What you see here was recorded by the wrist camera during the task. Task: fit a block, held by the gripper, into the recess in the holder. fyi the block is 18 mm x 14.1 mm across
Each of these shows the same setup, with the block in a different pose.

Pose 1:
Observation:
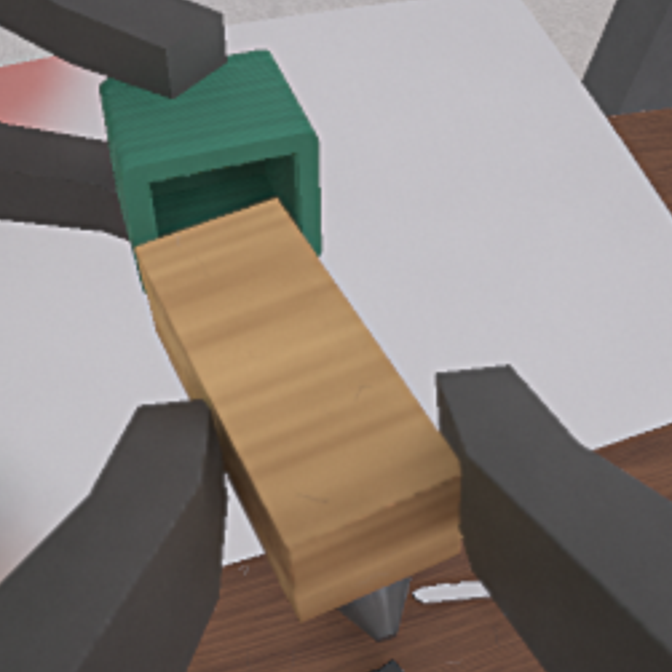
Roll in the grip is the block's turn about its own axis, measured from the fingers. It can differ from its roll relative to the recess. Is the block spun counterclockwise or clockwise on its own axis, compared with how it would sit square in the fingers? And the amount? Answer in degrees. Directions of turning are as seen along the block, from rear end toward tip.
0 degrees

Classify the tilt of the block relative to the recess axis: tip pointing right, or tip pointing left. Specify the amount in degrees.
Left, 7 degrees
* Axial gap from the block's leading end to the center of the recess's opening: 12.1 mm

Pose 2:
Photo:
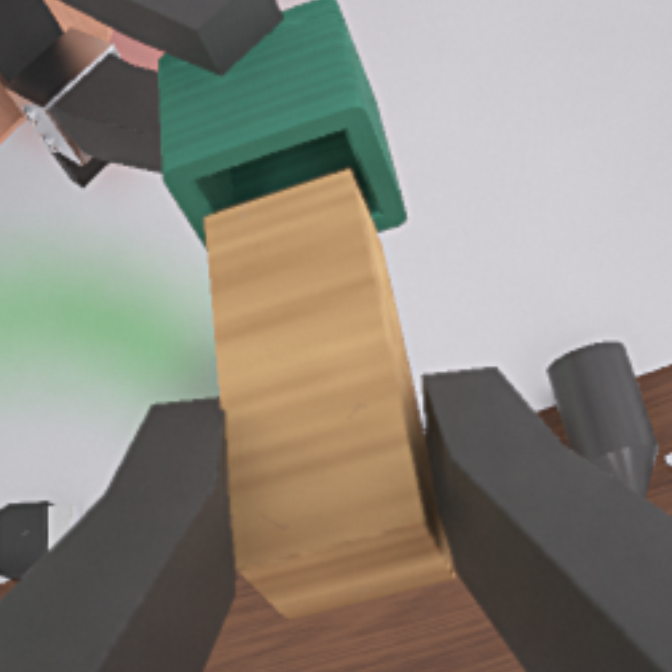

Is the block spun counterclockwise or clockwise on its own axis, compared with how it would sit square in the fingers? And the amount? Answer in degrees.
Counterclockwise, 14 degrees

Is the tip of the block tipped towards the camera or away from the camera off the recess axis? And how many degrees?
0 degrees

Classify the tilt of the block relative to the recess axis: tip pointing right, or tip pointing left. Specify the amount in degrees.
0 degrees
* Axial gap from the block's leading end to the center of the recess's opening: 5.6 mm

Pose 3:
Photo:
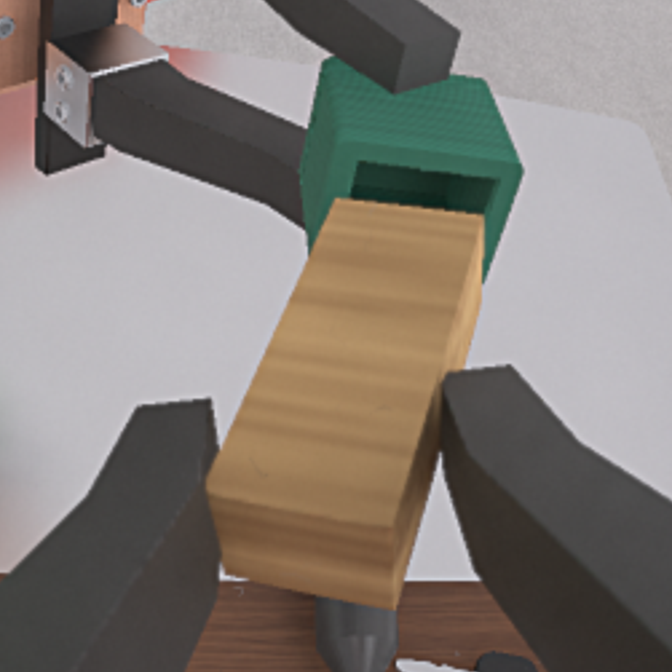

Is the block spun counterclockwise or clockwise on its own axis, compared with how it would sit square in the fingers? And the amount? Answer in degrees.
0 degrees

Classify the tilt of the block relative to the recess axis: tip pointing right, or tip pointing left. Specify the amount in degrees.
Right, 21 degrees
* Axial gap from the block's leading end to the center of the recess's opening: 13.4 mm

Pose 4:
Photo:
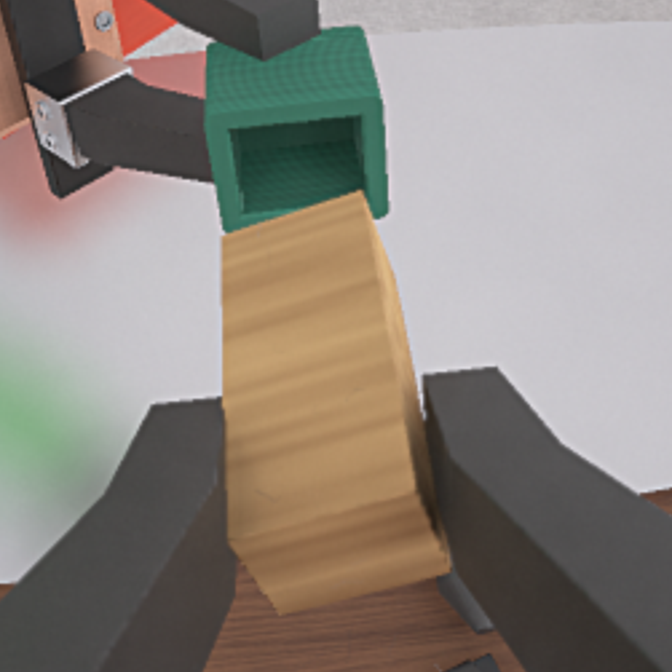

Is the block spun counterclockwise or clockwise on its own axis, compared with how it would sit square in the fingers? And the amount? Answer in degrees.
Counterclockwise, 14 degrees

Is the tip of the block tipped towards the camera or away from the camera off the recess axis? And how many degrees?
0 degrees

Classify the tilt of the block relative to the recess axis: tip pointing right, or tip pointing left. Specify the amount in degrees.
0 degrees
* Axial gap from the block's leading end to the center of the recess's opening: 27.7 mm

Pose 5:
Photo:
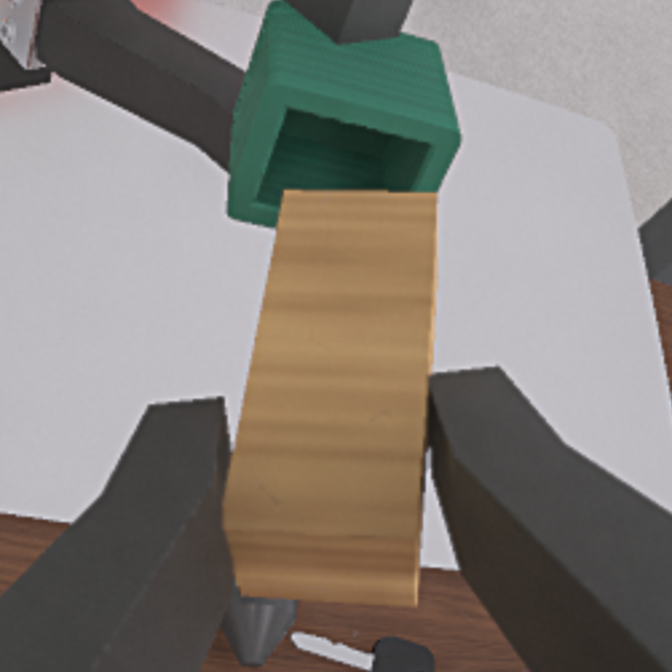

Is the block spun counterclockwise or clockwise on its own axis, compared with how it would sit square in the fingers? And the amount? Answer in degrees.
Counterclockwise, 1 degree

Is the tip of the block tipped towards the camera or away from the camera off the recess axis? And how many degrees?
Towards, 5 degrees

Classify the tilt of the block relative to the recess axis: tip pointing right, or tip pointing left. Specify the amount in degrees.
Right, 8 degrees
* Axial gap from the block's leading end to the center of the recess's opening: 11.0 mm

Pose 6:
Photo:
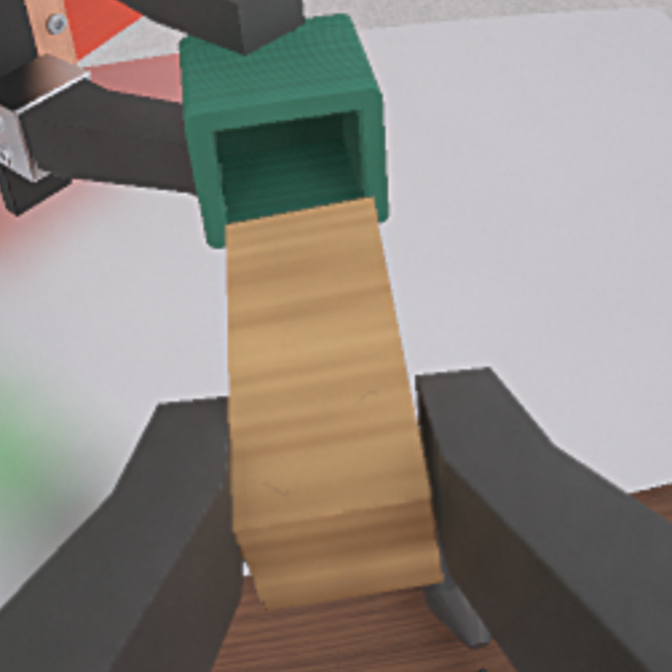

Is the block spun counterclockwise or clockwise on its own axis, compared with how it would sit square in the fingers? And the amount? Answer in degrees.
Counterclockwise, 6 degrees

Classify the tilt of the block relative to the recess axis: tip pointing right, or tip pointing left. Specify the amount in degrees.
Right, 4 degrees
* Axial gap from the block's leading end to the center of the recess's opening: 14.8 mm

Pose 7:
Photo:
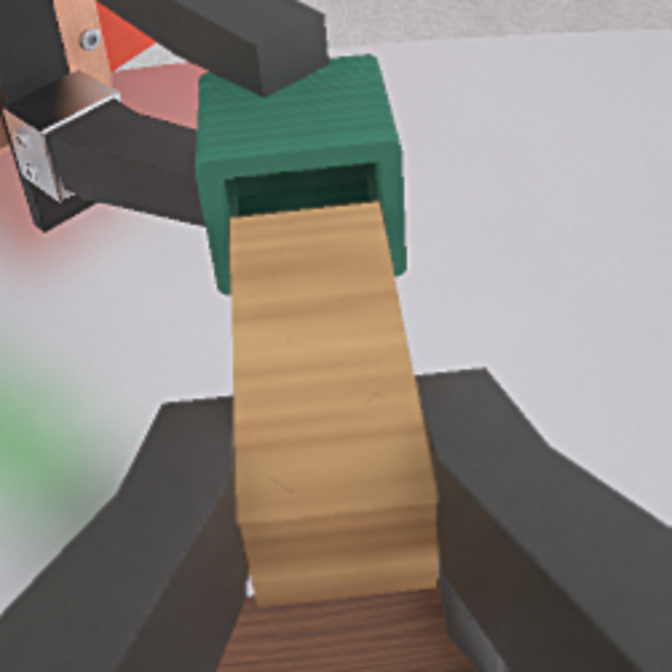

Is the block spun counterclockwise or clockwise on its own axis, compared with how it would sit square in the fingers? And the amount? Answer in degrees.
0 degrees

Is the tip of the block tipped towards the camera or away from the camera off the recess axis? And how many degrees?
0 degrees

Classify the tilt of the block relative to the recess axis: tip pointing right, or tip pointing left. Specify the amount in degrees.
0 degrees
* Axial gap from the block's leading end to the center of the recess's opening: 7.0 mm

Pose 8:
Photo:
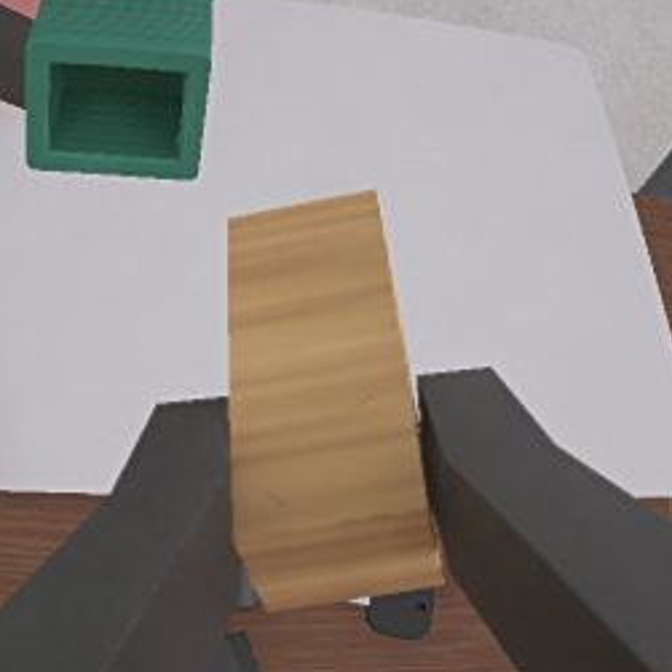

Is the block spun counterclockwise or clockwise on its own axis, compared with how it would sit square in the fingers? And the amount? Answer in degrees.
Counterclockwise, 7 degrees

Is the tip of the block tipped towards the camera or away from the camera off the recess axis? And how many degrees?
0 degrees

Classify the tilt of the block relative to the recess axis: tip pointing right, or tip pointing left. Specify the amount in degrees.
0 degrees
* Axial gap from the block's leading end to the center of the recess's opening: 27.7 mm
